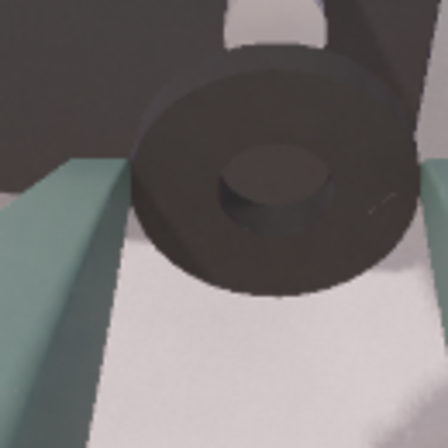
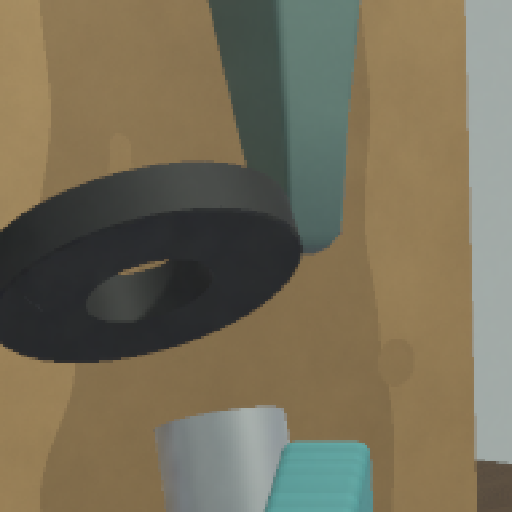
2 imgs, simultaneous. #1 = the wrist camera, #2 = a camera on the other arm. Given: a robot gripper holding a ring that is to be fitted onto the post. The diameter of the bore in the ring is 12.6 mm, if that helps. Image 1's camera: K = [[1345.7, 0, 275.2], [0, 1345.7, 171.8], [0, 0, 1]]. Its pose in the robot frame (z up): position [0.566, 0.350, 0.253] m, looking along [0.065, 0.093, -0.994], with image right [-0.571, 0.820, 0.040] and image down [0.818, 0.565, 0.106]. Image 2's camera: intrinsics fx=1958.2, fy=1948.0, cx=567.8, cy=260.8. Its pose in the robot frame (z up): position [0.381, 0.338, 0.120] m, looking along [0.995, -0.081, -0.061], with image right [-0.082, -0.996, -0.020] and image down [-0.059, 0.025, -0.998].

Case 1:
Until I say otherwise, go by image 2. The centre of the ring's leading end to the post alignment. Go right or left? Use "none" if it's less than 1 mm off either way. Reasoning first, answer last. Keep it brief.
Leading end at (150, 291), post at (220, 420)
Gap along the axis ≈ 14.9 mm
Pushed straight on, it lands at (171, 440)
Its miss has a component of 51.3 px left
Scale that way ≈ 10.77 px/mm
Offset = 51.3 / 10.77 = 4.8 mm
Answer: right

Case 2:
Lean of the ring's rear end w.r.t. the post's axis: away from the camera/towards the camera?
away

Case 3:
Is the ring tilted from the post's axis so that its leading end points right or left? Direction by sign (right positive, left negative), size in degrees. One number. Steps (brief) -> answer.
Leading end at (150, 291)
10 mm back along its center line: (124, 204)
If it were straight, that would be at (136, 193)
The difference has a component of 13.5 px left
At about 10.29 px/mm, that's 13.5 / 10.29 = 1.3 mm
Its rear end leans asin(1.3 / 10) = 7° that way, so its leading end points right
Answer: 7

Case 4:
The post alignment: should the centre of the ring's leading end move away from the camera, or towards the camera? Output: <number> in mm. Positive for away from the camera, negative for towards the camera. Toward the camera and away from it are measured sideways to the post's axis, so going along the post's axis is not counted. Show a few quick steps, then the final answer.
Image 2: leading end at (150, 291), post at (220, 420)
Image 1: leading end at (275, 160), post at (275, 34)
Let g be the gap along the axis, d the offset away from image 2's camera, and s the offset to the right in image 2
s ≈ -4.8 mm
In image 2 it looks 13.6 mm out along the axis: 0.99 g - 0.14 d = 13.6
In image 1 it looks 13.8 mm out along the axis: 0.29 g + 0.84 d - 0.46 s = 13.8
Solving: g = 15.0 mm, d = 8.6 mm
Answer: -8.6
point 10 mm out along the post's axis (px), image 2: (204, 316)
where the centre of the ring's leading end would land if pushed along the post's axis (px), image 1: (275, 113)

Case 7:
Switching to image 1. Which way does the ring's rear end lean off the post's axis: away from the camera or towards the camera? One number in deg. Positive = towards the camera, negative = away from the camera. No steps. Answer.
-15

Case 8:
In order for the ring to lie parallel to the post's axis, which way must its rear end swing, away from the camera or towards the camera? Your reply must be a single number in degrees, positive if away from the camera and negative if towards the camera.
-15
